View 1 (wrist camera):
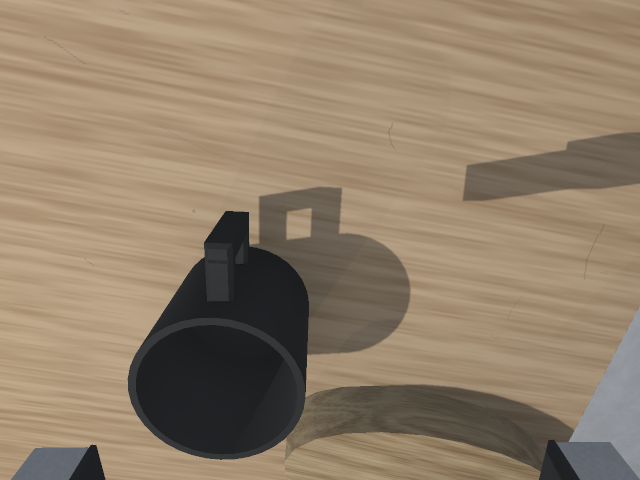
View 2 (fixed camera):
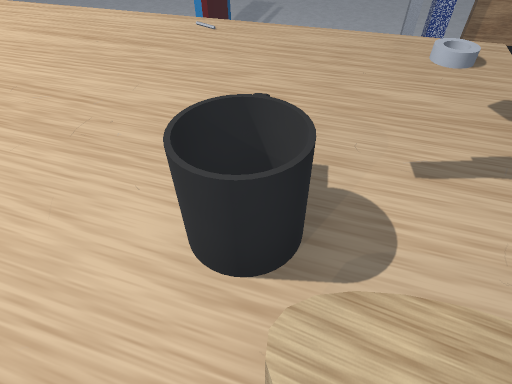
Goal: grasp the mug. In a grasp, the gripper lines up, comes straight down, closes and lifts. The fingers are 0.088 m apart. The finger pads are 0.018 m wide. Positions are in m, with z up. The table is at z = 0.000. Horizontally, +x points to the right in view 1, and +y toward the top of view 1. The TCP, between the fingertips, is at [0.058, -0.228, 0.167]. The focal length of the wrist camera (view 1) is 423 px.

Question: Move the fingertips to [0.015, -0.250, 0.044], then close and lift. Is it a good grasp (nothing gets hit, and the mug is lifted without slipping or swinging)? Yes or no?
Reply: Yes
